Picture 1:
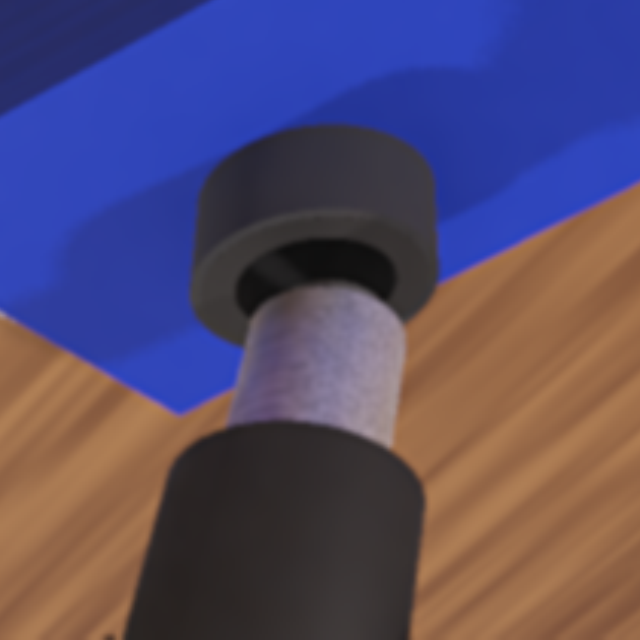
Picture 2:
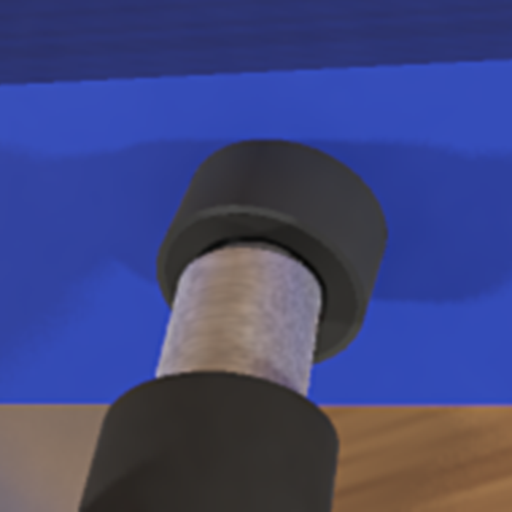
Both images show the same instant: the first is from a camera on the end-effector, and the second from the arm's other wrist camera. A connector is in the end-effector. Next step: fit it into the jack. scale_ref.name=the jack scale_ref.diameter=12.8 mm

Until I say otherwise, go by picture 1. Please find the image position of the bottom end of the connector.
[332, 315]
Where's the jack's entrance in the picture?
[316, 285]
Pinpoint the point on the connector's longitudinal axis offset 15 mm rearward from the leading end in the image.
[293, 512]
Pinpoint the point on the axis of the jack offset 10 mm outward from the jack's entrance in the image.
[314, 413]
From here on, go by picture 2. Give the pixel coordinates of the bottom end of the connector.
[254, 273]
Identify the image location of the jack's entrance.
[260, 288]
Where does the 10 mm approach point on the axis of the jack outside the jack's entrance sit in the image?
[220, 393]
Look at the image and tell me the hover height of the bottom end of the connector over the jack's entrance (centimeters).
0.09 cm
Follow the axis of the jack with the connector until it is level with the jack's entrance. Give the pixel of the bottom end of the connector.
[257, 264]
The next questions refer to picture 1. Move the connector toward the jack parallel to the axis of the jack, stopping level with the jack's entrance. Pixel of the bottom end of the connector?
[332, 304]
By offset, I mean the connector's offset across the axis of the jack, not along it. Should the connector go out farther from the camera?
No
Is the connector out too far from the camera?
Yes
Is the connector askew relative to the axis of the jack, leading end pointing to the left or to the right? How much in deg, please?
Right, 10°
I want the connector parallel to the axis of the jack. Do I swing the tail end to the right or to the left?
Right
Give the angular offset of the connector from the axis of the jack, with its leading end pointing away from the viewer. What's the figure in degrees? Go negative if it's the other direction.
3
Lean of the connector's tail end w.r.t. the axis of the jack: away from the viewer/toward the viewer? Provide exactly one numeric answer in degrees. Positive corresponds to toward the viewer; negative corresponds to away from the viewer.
3
